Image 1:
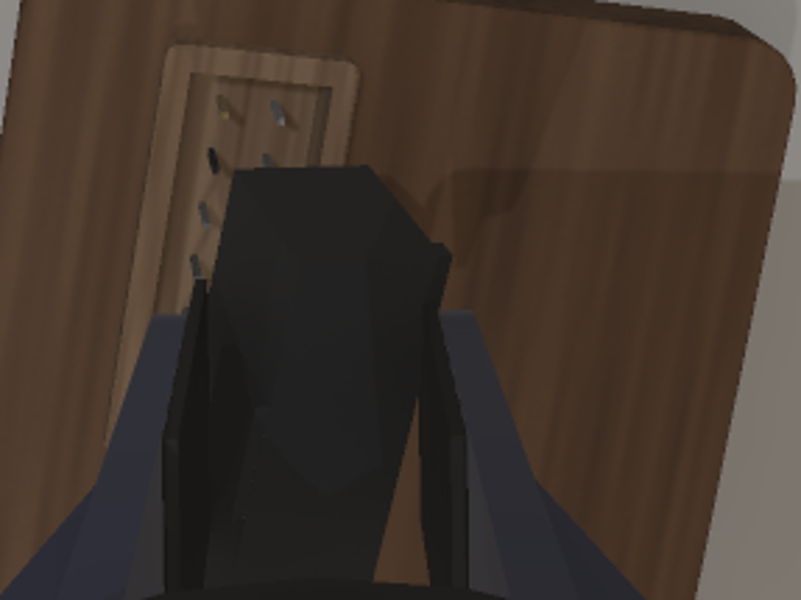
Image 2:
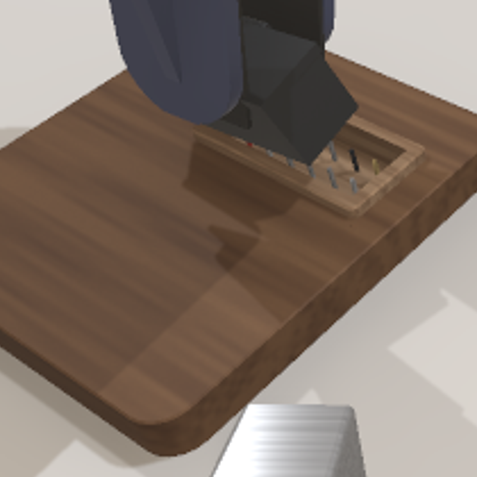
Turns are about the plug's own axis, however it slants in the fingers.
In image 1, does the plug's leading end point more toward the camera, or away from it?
away
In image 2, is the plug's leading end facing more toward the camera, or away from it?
away
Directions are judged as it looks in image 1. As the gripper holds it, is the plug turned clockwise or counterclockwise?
clockwise
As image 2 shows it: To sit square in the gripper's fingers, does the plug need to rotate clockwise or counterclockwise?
counterclockwise
